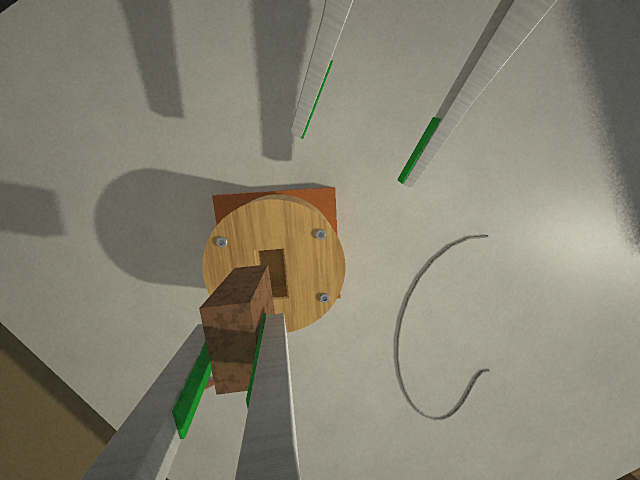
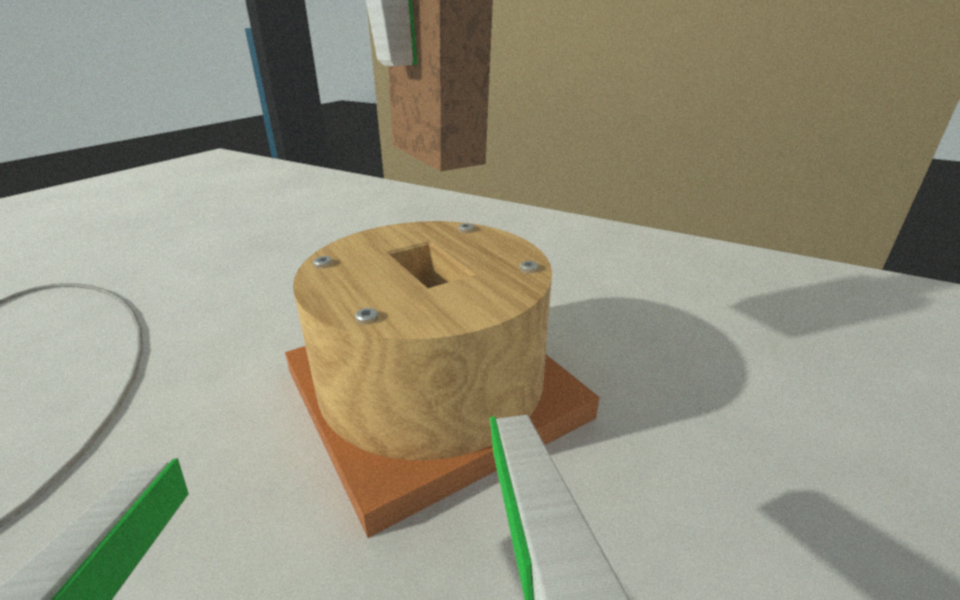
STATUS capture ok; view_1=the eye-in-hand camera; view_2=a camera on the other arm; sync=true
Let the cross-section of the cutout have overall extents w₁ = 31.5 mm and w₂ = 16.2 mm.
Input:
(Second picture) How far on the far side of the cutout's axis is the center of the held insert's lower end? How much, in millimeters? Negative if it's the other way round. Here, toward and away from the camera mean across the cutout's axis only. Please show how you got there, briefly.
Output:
The second picture: leading end at [437, 154], cutout at [428, 262]
The first picture: leading end at [256, 297], cutout at [271, 274]
Let g be the gap along the axis, d the offset away from the second picture's camera, and s the offset to the right in the second picture
s ≈ 4.6 mm
In the second picture it looks 33.3 mm out along the axis: 0.9 g + 0.43 d - 0.01 s = 33.3
In the first picture it looks 11.9 mm out along the axis: 0.37 g + 0.92 d - 0.11 s = 11.9
Solving: g = 37.9 mm, d = -1.8 mm
=> -1.8
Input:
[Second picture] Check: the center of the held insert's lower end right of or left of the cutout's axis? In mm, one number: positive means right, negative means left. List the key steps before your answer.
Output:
Leading end at [437, 154], cutout at [428, 262]
Gap along the axis ≈ 37.7 mm
Pushed straight in, it lands at [442, 263]
Its miss has a component of 13.3 px right
Scale that way ≈ 2.87 px/mm
Offset = 13.3 / 2.87 = 4.6 mm
=> 4.6
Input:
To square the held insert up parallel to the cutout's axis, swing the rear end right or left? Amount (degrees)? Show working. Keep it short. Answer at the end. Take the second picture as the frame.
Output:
Leading end at [437, 154]
30 mm back along its center line: [436, 46]
If it were straight, that would be at [432, 46]
The difference has a component of 4.0 px right
At about 3.59 px/mm, that's 4.0 / 3.59 = 1.1 mm
Its rear end leans asin(1.1 / 30) = 2° that way, so its leading end points left
=> Left, 2°
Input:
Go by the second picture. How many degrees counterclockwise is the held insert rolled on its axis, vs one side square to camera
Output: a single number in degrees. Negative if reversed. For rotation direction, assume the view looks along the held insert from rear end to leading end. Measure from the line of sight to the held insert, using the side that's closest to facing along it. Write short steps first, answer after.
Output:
Across its leading end, its midline runs from [414, 157] to [458, 151]
Square to the camera, that would run from [412, 154] to [461, 155]
So it's rolled about 30° counterclockwise
=> 30
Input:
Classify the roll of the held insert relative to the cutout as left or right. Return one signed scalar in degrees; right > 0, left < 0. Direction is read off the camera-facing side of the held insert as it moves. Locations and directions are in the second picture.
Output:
2
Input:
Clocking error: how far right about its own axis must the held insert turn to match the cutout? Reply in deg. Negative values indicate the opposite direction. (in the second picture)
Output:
-2
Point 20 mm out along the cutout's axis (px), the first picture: [268, 288]
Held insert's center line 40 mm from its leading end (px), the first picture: [234, 346]
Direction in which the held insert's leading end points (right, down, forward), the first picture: [-0.06, -0.19, 0.98]
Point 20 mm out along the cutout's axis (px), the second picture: [425, 207]
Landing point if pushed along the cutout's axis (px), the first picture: [265, 270]
